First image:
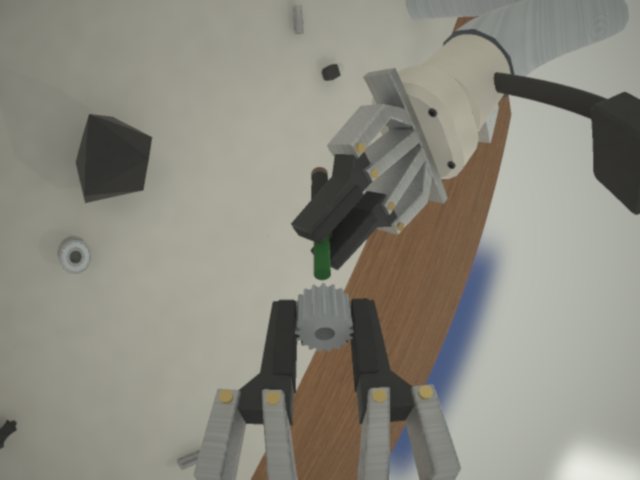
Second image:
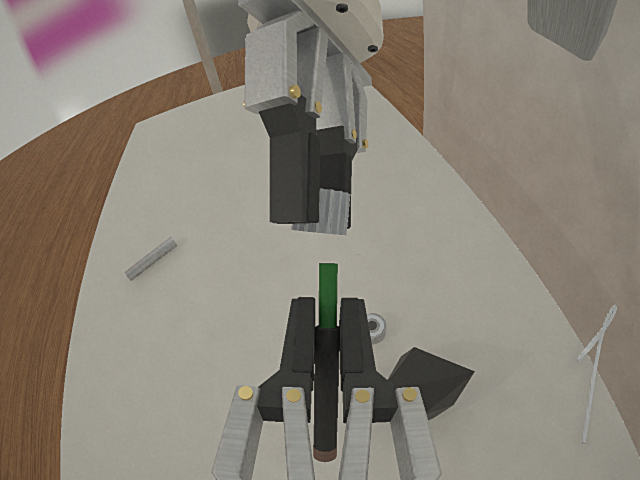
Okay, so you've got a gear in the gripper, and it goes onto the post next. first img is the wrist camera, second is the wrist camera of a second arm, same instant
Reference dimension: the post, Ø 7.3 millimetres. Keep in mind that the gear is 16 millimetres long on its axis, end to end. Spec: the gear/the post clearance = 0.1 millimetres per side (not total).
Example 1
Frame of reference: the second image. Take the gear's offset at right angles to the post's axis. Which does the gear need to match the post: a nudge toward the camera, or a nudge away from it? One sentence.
It needs a nudge toward the camera.
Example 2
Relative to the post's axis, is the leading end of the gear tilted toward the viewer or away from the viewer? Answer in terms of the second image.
away
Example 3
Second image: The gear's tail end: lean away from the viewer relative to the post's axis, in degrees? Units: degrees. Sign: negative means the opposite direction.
-3.8
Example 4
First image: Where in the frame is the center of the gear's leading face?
(323, 303)
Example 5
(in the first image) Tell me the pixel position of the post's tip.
(322, 274)
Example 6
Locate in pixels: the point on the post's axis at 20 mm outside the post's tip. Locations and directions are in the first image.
(323, 312)
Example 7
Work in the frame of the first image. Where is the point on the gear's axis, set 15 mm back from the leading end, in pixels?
(324, 331)
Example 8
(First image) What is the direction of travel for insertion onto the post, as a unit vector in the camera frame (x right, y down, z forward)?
[-0.01, -0.64, 0.77]
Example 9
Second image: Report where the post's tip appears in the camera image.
(328, 263)
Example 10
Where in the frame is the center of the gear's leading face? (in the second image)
(318, 232)
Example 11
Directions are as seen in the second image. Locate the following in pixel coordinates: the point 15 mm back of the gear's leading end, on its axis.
(322, 195)
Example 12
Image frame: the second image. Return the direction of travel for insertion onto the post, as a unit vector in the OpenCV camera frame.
[-0.01, 1.00, -0.04]
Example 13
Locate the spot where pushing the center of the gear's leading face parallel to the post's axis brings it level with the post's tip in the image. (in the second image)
(318, 263)
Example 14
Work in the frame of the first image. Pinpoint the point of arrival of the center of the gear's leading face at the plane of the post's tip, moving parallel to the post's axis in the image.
(322, 281)
